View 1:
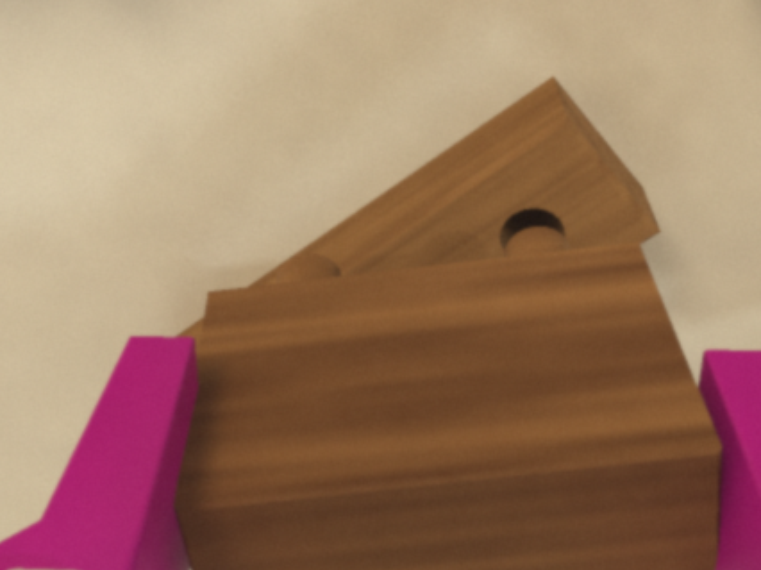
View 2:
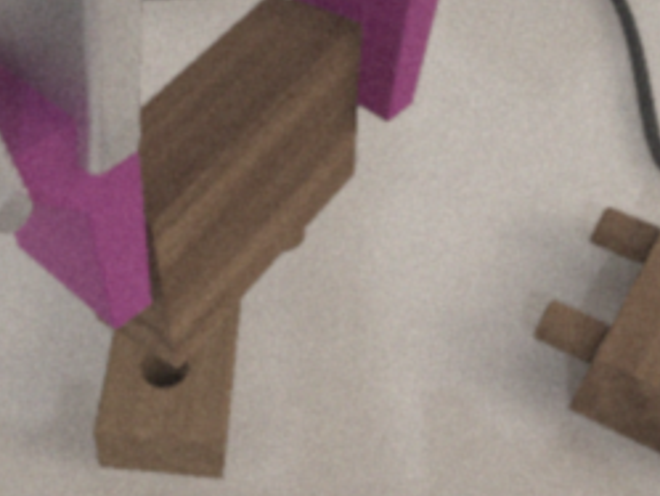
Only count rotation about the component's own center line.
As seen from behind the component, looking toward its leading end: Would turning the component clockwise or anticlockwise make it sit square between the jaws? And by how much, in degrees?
clockwise, 7 degrees
